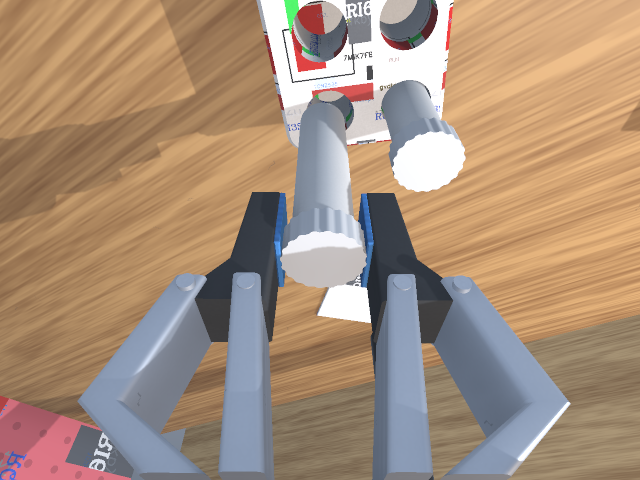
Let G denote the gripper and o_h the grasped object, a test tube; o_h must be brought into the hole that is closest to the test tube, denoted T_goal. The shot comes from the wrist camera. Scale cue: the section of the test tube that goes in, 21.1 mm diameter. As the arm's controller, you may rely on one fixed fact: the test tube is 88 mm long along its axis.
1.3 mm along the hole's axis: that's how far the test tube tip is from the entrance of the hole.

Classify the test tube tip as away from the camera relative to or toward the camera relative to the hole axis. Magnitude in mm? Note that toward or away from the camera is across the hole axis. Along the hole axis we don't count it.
3.5 mm away
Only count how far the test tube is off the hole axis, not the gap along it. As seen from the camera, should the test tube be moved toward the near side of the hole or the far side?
near
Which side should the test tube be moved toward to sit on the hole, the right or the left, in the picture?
right
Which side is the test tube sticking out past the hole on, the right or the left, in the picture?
left
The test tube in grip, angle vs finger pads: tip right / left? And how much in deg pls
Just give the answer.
0°
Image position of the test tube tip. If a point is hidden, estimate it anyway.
[322, 122]
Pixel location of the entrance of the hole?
[329, 114]
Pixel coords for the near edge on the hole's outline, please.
[329, 90]
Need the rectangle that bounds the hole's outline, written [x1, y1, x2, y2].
[305, 90, 354, 136]
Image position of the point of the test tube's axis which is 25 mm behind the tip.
[322, 150]
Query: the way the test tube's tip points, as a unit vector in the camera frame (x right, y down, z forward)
[0.00, -0.69, 0.72]
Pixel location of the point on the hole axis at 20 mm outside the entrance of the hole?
[330, 135]
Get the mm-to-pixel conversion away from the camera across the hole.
2.0
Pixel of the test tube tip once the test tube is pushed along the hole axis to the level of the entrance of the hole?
[322, 121]
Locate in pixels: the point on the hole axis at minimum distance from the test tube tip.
[330, 115]
